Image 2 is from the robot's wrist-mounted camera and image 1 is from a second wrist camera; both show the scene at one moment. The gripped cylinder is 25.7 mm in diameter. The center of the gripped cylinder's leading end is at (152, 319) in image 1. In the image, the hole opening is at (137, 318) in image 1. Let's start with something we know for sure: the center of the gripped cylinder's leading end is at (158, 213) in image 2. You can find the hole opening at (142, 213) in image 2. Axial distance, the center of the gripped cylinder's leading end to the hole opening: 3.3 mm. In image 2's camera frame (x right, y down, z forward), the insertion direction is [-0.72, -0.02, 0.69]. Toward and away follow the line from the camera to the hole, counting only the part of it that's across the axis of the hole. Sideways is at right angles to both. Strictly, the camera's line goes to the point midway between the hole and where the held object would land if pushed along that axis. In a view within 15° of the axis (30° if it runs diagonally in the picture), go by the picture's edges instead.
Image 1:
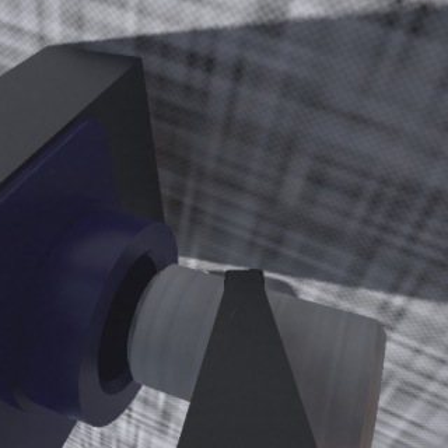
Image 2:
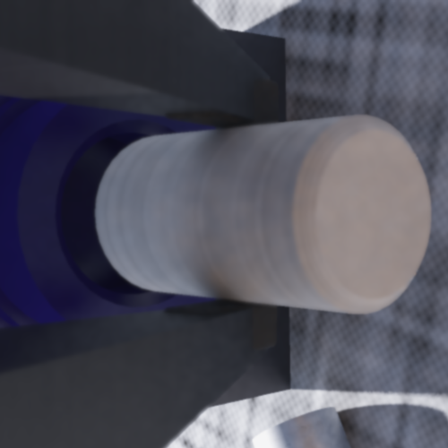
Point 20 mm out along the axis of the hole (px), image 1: (219, 344)
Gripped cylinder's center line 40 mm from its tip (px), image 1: (329, 375)
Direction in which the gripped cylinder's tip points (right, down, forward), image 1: [-0.94, -0.15, 0.32]
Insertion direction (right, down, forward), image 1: [-0.94, -0.15, 0.31]
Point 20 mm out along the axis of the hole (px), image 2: (215, 214)
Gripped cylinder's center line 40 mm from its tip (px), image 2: (326, 214)
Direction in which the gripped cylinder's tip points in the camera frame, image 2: [-0.72, -0.02, 0.70]
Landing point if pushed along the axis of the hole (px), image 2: (147, 213)
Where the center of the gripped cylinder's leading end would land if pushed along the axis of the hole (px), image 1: (139, 315)
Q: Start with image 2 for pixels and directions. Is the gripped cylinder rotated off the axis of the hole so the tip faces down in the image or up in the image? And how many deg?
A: Down, 0.1 degrees
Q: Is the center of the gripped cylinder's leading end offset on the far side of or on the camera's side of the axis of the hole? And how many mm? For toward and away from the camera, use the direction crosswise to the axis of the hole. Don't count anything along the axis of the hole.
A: Far side, 1.0 mm
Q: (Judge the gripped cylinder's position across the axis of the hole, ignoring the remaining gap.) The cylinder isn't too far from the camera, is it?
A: Yes, it is.
